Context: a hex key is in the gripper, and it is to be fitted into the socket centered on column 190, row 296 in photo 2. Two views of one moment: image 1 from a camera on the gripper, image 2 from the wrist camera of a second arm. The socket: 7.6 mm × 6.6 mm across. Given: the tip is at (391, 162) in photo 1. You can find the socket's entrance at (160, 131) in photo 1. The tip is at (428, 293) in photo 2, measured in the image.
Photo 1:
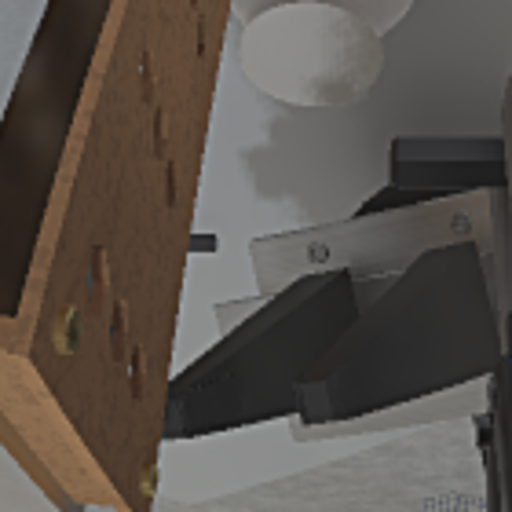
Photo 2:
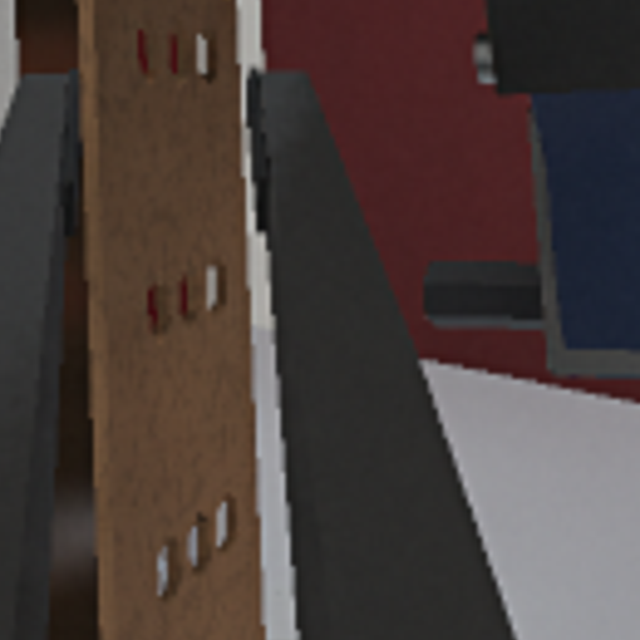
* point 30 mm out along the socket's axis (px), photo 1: (414, 138)
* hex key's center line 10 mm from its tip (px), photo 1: (474, 163)
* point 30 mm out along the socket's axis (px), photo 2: (460, 297)
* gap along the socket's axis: 27.4 mm
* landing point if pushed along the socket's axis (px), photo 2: (179, 292)
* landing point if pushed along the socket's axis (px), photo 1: (163, 155)

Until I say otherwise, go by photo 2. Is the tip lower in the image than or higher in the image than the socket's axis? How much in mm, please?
0.4 mm higher

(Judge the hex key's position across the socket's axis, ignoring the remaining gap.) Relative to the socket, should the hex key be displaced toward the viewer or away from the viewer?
Away from the viewer

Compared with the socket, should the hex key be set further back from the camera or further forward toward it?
Further back

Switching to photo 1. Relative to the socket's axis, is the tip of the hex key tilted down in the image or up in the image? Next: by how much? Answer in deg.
1° up
